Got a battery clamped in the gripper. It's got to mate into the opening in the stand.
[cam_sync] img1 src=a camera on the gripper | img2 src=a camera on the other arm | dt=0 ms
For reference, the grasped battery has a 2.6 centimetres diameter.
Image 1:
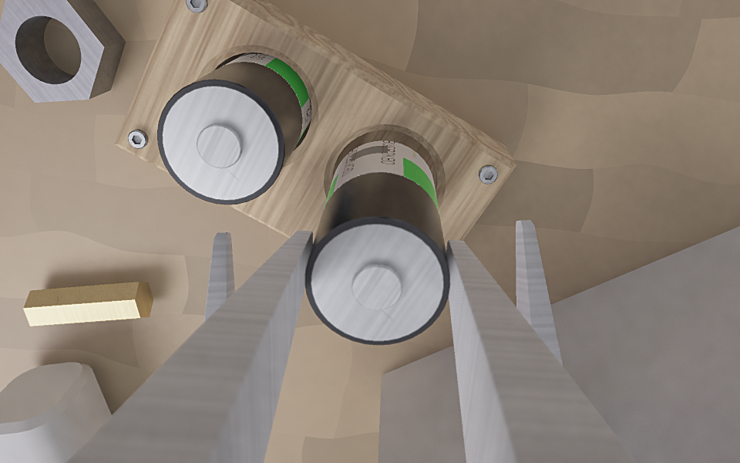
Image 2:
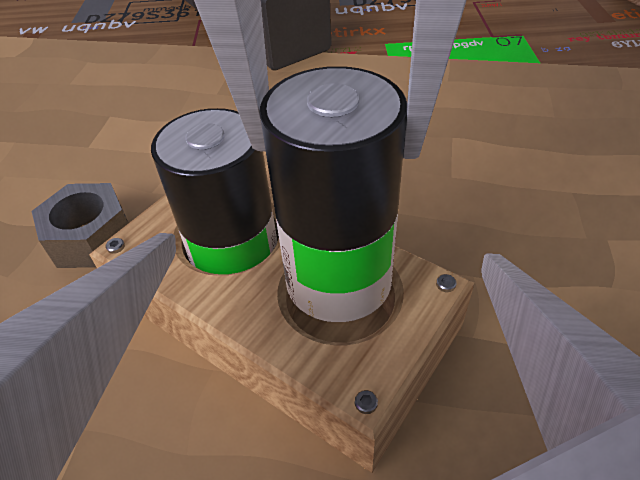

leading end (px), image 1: (383, 190)
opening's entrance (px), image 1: (384, 184)
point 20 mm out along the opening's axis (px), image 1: (382, 212)
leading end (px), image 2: (338, 278)
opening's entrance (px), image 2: (340, 290)
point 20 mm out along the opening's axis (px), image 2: (338, 236)
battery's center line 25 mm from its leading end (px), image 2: (336, 205)
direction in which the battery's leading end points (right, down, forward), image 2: [0.05, 0.67, 0.74]
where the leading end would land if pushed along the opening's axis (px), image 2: (339, 290)
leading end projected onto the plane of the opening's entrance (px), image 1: (383, 184)
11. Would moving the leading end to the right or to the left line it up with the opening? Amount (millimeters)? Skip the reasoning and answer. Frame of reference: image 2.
0 mm
